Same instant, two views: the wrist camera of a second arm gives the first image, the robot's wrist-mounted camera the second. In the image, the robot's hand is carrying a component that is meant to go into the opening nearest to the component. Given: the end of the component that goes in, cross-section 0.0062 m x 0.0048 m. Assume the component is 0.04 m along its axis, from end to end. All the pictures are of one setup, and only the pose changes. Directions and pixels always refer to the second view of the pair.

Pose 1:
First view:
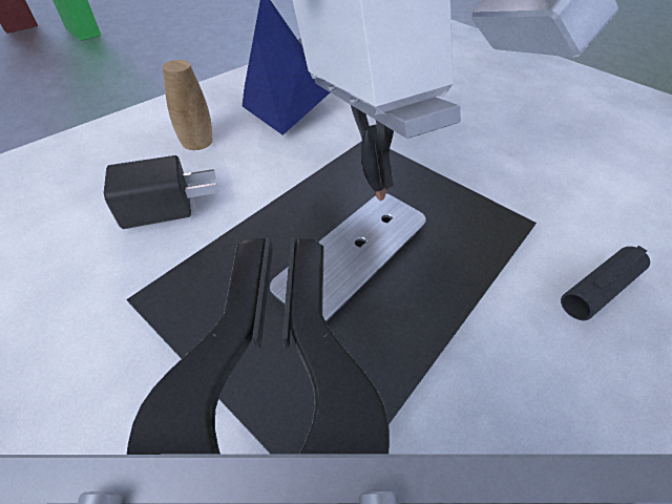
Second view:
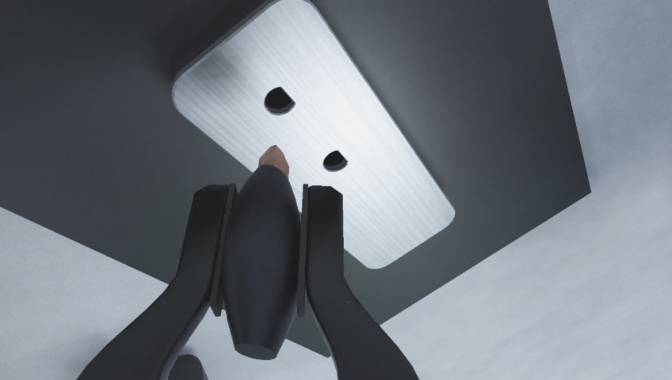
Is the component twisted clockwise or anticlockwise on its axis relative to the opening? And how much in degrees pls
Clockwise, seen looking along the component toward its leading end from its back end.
clockwise, 3°

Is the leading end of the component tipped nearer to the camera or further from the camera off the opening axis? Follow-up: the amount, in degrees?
nearer, 4°

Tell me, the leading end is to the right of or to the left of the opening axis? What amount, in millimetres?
left, 5 mm

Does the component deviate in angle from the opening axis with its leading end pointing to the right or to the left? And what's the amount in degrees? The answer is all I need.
right, 20°
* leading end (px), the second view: (276, 150)
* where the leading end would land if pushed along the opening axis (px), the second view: (263, 117)
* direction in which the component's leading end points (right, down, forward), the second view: [0.00, -0.80, 0.61]

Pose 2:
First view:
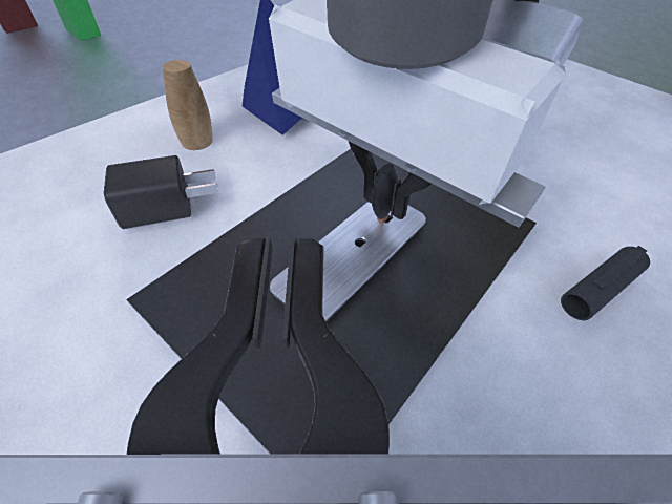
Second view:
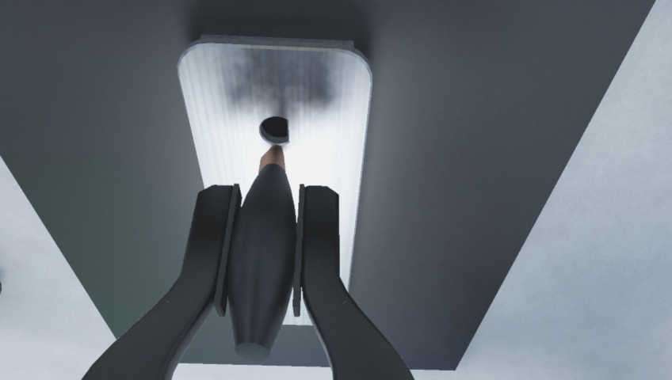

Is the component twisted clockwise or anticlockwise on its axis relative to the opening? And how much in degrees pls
anticlockwise, 2°

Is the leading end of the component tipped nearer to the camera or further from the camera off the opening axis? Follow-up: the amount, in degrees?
nearer, 7°

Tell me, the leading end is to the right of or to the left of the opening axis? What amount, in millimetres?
right, 1 mm

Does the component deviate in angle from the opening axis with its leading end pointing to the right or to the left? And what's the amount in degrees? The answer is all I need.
left, 1°
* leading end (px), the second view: (277, 150)
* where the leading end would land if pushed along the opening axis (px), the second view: (277, 149)
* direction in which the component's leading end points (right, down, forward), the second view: [0.02, -0.80, 0.61]
